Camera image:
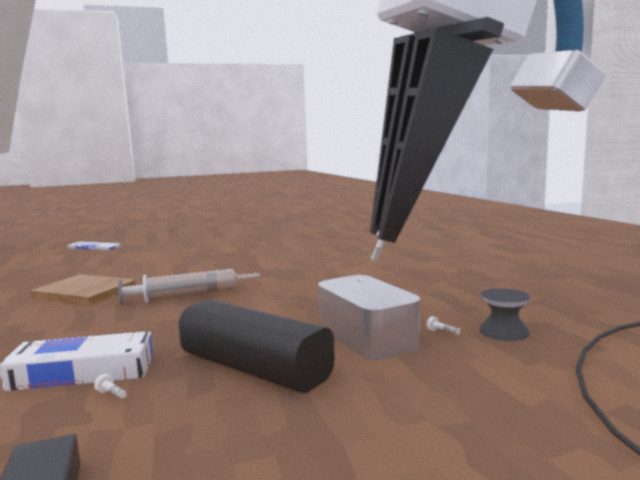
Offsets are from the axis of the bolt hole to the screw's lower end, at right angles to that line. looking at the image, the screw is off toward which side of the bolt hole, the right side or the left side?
the right side
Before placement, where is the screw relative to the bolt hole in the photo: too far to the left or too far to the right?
It's too far to the right.
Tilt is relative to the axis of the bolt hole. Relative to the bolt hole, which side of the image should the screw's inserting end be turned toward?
Right
